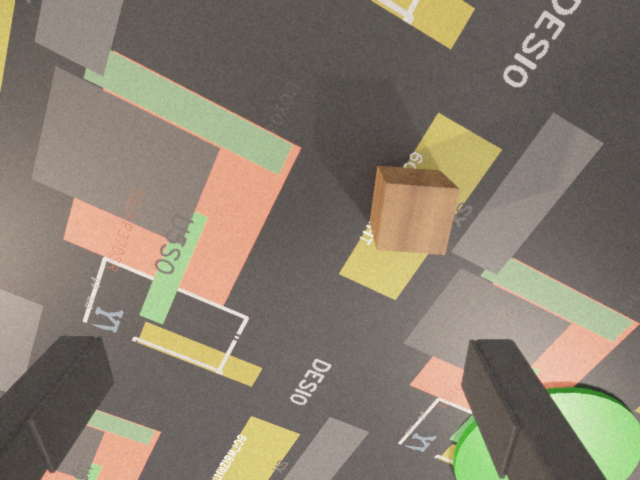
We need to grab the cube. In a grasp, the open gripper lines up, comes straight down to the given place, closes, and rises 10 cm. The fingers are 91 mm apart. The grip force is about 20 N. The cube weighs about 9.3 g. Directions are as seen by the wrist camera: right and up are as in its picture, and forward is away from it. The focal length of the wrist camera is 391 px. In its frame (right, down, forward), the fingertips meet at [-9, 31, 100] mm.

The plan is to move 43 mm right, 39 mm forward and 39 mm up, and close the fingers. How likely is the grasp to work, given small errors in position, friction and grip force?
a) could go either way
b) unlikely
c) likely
c

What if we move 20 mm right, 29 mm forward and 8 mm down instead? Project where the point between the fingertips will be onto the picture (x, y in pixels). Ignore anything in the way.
[352, 358]

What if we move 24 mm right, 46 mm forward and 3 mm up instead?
[361, 315]
